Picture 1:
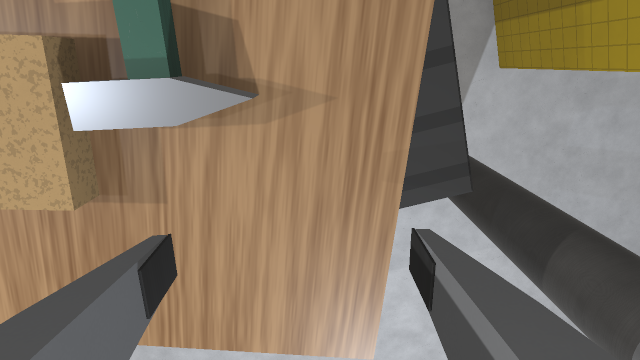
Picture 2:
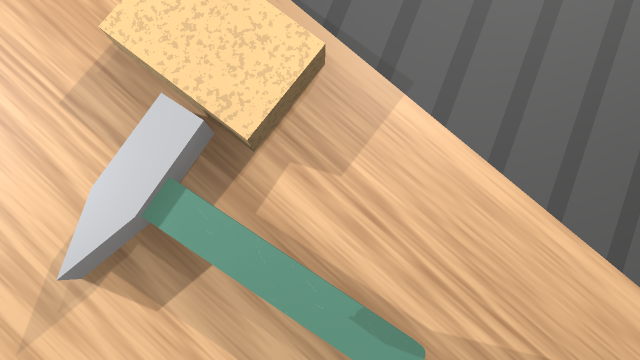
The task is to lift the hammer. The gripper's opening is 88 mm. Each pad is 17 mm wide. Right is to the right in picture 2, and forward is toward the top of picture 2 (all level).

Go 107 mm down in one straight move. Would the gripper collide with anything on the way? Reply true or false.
false
